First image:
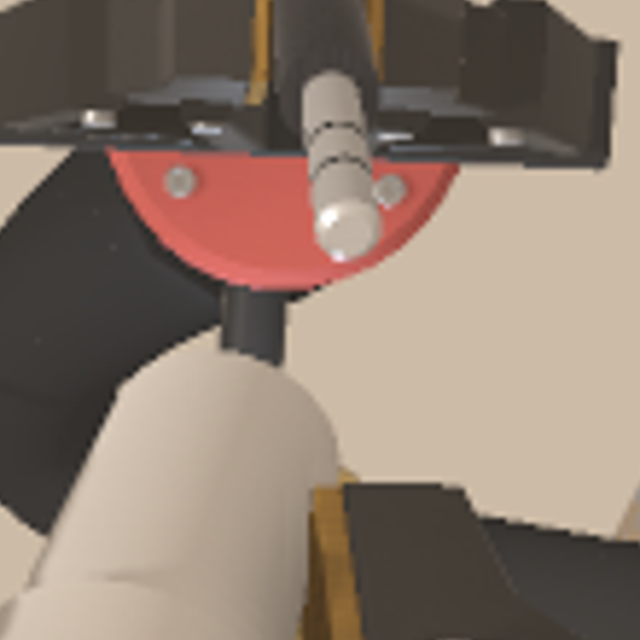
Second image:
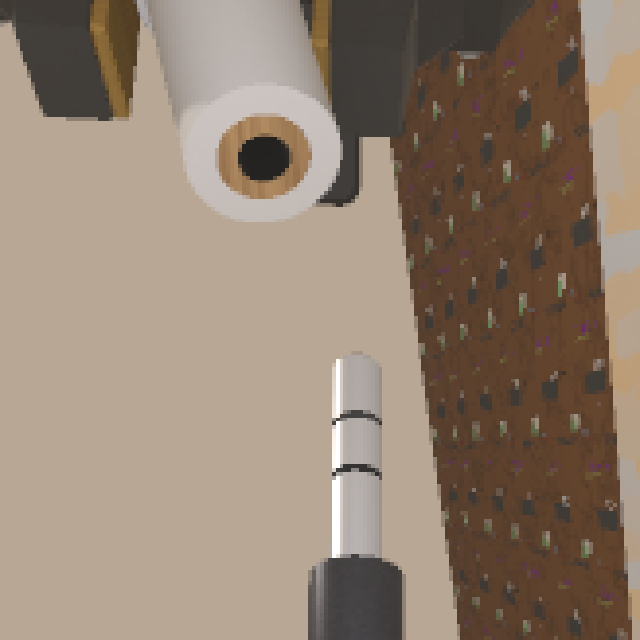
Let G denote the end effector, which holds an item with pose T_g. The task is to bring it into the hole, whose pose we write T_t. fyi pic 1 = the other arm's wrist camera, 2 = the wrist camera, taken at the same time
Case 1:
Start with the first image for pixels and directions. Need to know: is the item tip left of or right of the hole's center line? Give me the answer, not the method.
Right
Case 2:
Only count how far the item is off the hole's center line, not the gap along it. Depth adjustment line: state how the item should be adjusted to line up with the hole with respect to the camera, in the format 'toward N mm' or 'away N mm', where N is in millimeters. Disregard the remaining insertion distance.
away 8 mm
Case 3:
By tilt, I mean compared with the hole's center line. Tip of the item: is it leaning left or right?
Right.
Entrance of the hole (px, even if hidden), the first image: (223, 451)
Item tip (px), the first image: (349, 235)
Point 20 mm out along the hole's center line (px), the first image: (269, 332)
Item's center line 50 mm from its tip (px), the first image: (319, 23)
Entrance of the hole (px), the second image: (264, 158)
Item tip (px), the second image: (357, 365)
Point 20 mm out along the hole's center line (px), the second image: (296, 282)
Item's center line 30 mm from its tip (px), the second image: (356, 577)
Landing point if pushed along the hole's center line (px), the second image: (312, 200)
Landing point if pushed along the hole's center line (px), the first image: (297, 391)
